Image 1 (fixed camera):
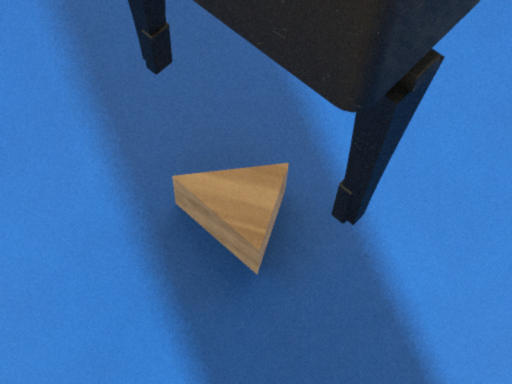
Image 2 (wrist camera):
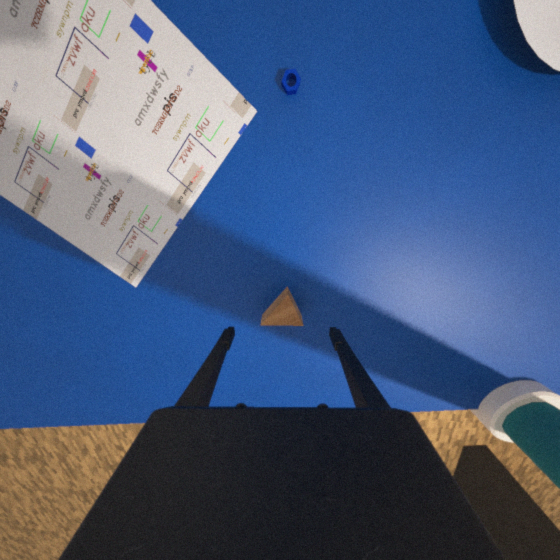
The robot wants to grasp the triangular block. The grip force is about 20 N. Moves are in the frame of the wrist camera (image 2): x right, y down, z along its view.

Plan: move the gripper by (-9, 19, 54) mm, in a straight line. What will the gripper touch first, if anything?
Nothing
